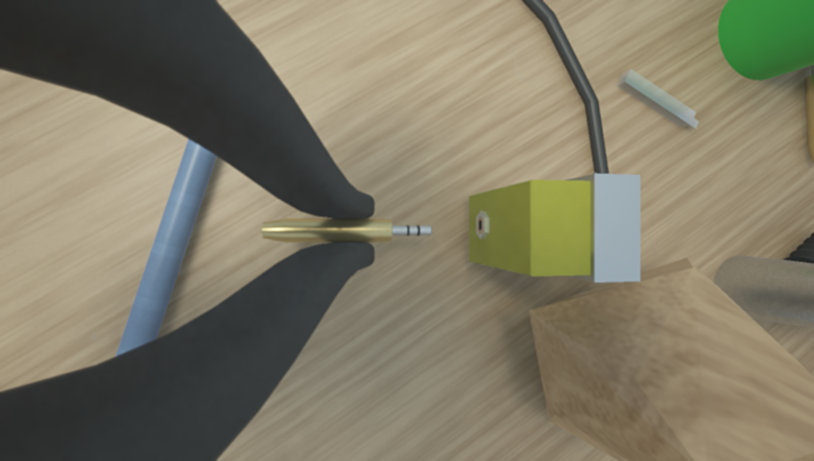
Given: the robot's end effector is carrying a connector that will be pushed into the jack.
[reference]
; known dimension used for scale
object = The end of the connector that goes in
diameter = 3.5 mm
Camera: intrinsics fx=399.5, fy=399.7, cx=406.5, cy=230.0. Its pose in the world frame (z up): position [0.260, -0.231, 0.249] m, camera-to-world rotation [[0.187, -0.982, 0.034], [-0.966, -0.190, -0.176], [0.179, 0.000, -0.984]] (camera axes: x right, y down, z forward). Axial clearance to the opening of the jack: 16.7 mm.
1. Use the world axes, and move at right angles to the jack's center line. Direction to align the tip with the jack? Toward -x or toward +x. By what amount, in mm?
+x, 1.8 mm
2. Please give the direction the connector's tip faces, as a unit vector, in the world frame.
[0.19, -0.98, -0.04]
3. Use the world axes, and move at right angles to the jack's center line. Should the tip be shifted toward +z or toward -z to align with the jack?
+z
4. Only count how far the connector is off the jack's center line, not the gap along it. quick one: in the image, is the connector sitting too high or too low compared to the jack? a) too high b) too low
b
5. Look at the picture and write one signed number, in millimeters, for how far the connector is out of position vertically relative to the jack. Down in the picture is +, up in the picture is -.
+1.9 mm
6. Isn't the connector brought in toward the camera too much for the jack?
No
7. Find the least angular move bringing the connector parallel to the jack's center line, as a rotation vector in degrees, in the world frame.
[-2, 0, 0]
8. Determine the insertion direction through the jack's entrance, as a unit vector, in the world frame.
[0.19, -0.98, 0.00]
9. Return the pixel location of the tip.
[431, 230]
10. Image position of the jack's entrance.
[480, 225]
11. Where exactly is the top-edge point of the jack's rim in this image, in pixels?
[480, 219]
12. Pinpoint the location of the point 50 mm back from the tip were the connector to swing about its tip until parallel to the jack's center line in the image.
[276, 230]
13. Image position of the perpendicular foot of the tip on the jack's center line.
[432, 225]
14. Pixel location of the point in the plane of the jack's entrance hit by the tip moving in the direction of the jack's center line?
[478, 230]
